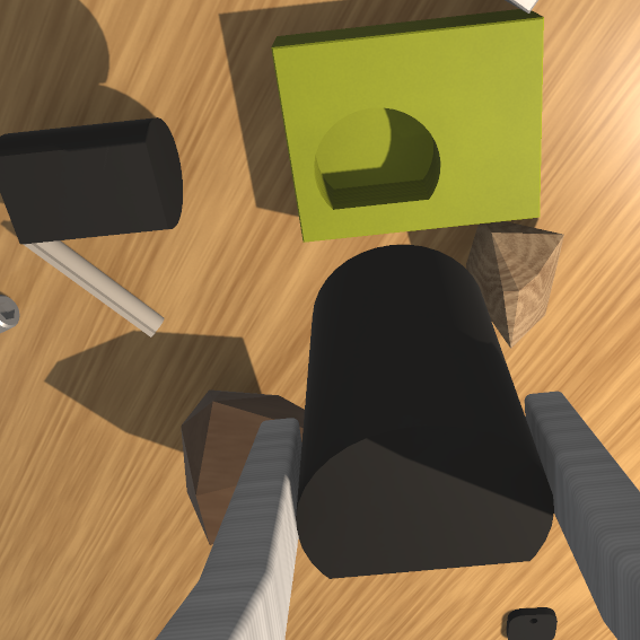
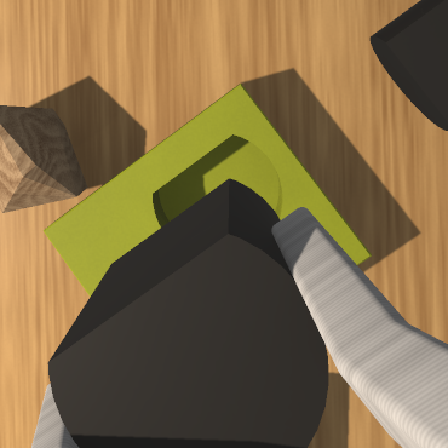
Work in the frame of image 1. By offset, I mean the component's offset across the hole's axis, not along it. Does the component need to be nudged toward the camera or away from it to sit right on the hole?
Toward it
